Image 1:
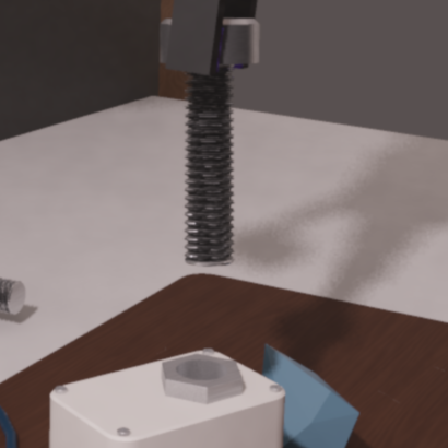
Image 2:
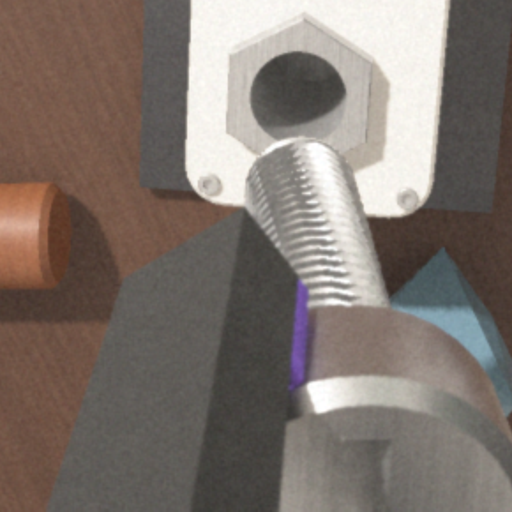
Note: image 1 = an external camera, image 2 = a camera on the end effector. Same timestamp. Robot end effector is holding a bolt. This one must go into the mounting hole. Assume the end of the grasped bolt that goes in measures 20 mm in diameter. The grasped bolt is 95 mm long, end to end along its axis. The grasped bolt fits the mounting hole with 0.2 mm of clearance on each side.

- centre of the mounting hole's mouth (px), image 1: (201, 369)
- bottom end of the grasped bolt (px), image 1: (209, 262)
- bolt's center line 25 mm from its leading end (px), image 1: (209, 198)
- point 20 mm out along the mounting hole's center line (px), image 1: (203, 322)
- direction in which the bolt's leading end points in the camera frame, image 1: [0.00, 1.00, 0.10]
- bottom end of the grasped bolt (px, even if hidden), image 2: (299, 186)
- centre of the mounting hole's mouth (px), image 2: (298, 98)
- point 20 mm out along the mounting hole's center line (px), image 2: (292, 125)
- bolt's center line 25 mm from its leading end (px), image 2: (309, 249)
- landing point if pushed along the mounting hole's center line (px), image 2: (311, 119)
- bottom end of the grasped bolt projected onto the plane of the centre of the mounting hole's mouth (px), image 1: (205, 365)
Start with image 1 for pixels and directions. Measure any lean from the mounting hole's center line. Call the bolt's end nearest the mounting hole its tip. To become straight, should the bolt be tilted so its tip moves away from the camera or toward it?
It should be tilted so its tip moves away from the camera.
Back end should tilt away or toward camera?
toward
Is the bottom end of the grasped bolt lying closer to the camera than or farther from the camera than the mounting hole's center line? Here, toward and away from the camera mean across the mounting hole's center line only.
farther
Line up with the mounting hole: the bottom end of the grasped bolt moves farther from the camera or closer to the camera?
closer
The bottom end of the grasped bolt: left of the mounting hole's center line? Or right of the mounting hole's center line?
right
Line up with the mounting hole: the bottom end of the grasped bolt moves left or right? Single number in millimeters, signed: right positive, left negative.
-1.4
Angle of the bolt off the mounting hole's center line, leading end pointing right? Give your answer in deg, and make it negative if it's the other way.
1.9
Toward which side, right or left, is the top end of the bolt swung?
left
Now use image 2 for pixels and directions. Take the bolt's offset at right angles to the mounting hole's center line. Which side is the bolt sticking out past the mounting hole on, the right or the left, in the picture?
right
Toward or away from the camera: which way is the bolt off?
Away from the camera
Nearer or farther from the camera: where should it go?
nearer
